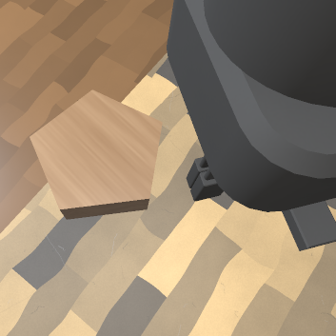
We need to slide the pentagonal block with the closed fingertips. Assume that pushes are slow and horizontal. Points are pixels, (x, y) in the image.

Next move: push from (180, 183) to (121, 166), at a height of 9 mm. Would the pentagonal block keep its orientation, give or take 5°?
Yes

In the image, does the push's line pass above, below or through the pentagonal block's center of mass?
Through it
